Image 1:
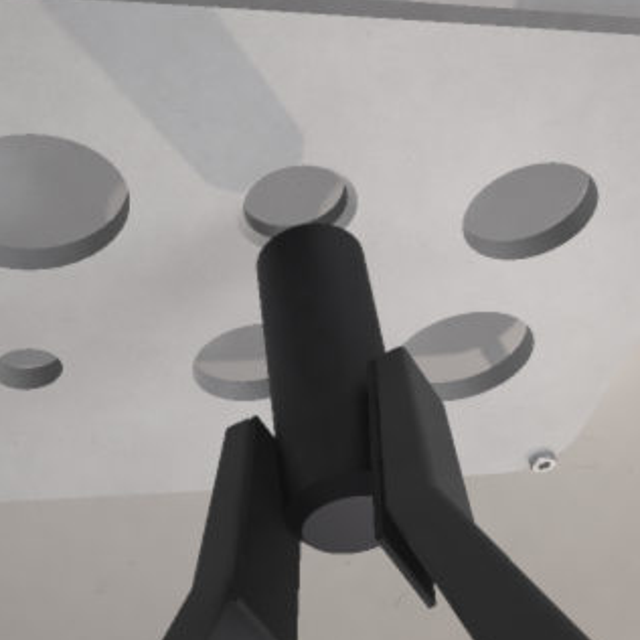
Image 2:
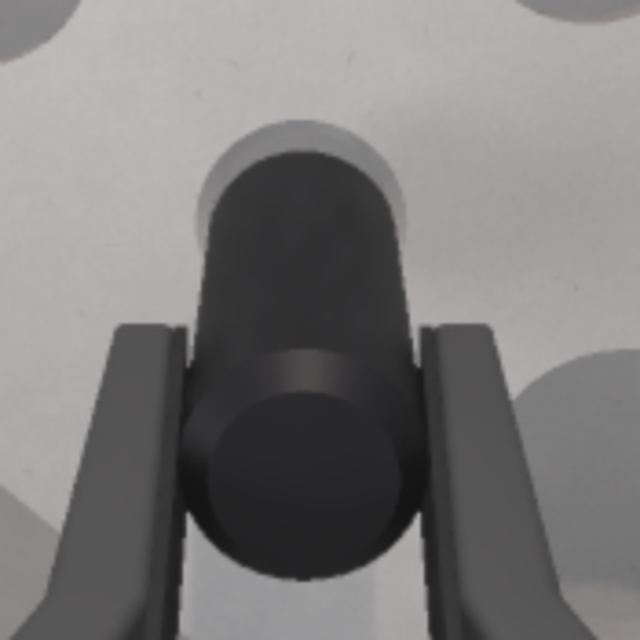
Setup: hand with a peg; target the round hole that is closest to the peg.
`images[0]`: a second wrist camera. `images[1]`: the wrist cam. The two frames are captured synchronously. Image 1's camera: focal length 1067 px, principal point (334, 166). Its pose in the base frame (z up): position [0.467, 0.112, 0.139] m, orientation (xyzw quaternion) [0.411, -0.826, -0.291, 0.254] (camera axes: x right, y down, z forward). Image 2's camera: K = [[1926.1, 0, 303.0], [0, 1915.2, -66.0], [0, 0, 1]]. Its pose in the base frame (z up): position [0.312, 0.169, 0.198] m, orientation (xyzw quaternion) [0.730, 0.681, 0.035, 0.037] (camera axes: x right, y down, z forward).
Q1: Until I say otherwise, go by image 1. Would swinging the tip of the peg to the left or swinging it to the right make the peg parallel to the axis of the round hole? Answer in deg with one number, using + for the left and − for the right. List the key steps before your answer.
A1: Tip at (308, 253)
30 mm back along its center line: (335, 414)
If it were straight, that would be at (345, 423)
The difference has a component of 8.3 px to the left
At about 7.62 px/mm, that's 8.3 / 7.62 = 1.1 mm
Its rear end leans asin(1.1 / 30) = 2° that way, so its tip points to the right
Answer: 2
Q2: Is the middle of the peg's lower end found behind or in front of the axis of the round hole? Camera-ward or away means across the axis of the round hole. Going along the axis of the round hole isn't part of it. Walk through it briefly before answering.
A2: Image 1: tip at (308, 253), round hole at (297, 210)
Image 2: tip at (302, 232), round hole at (301, 223)
Let g be the gap along the axis, d the offset away from image 1's camera, and s the offset to the right in image 1
s ≈ 0.4 mm
In image 1 it looks 6.9 mm out along the axis: 0.73 g + 0.68 d = 6.9
In image 2 it looks 0.8 mm out along the axis: 0.25 g - 0.9 d - 0.36 s = 0.8
Solving: g = 8.3 mm, d = 1.3 mm
Answer: Behind
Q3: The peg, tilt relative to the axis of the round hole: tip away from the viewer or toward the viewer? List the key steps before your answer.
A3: If it were straight, the peg would be seen about 50° from end-on
It's seen about 45° from end-on
Its rear end leans 50 - 45 = 5° toward the viewer, so its tip points away from the viewer
Answer: Away
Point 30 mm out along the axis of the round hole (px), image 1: (330, 367)
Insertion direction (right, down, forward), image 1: [-0.18, -0.69, 0.70]
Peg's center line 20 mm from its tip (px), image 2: (302, 321)
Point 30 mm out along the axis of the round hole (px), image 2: (300, 321)
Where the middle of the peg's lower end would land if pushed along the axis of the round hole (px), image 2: (302, 209)
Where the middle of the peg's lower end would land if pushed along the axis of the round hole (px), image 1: (300, 214)
